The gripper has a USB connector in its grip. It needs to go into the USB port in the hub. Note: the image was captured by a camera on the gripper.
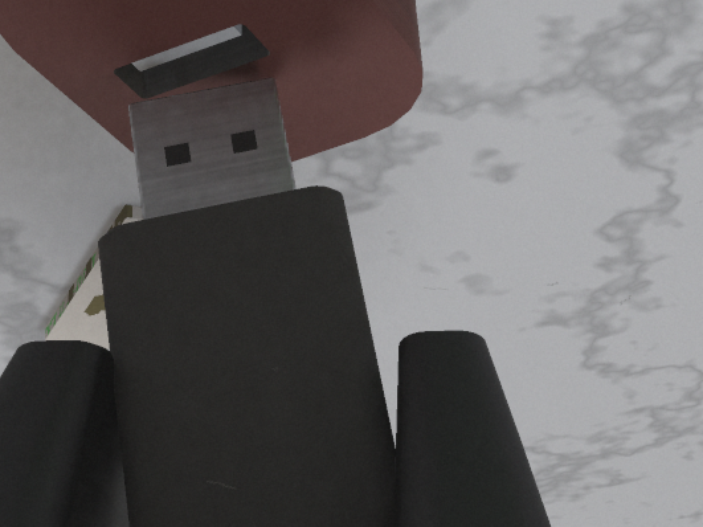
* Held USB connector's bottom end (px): (205,102)
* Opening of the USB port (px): (191,62)
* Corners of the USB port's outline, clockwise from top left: (111,70), (243,22), (272,54), (143,100)
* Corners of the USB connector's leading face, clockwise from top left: (127,102), (274,74), (279,102), (136,129)
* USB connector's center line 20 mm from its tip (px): (240,322)
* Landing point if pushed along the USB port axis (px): (205,74)
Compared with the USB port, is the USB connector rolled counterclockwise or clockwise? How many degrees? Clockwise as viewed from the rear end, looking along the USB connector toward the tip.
23° clockwise
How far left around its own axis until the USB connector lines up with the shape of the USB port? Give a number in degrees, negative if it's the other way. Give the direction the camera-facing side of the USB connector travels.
23
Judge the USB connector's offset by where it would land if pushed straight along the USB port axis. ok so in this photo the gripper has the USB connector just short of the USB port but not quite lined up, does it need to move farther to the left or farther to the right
farther to the left
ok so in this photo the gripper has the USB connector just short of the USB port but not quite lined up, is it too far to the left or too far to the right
too far to the right
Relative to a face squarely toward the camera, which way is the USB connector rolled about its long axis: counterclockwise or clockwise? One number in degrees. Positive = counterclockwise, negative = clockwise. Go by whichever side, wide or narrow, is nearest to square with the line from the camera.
3
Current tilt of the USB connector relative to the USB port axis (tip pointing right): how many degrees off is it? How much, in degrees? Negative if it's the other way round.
-8
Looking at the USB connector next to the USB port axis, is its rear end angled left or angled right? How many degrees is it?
8° right
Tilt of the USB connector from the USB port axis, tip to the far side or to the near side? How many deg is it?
4° to the near side
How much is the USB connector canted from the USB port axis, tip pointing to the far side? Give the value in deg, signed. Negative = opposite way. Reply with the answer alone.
-4
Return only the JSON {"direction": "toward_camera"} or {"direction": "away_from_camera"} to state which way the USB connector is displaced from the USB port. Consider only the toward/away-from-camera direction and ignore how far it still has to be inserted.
{"direction": "away_from_camera"}
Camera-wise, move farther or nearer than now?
Nearer
